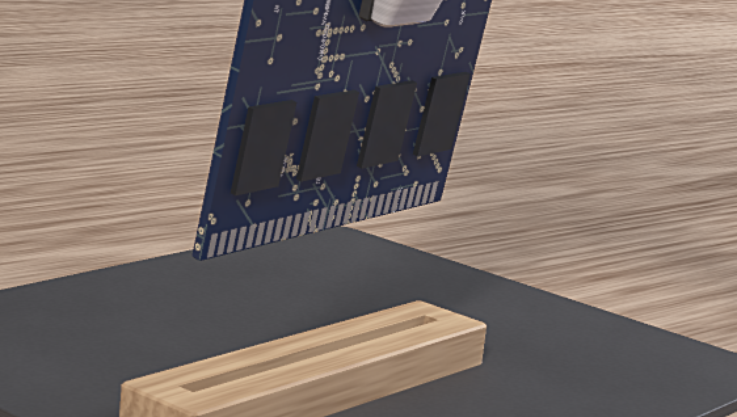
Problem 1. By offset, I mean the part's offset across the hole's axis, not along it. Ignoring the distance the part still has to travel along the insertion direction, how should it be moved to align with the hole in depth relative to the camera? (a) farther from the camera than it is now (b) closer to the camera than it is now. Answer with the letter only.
a

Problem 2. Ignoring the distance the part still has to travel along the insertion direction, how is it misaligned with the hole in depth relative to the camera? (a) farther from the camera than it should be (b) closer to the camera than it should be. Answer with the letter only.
b

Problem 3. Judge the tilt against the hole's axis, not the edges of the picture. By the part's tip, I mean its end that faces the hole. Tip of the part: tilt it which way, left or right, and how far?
7° to the right

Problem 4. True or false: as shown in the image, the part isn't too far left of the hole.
False

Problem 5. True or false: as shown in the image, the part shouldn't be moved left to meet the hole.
True

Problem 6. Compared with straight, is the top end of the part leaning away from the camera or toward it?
Toward

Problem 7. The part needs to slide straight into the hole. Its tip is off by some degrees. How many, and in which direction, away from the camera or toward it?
6 degrees, away from the camera.

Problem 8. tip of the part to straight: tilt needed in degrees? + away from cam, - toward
-6°
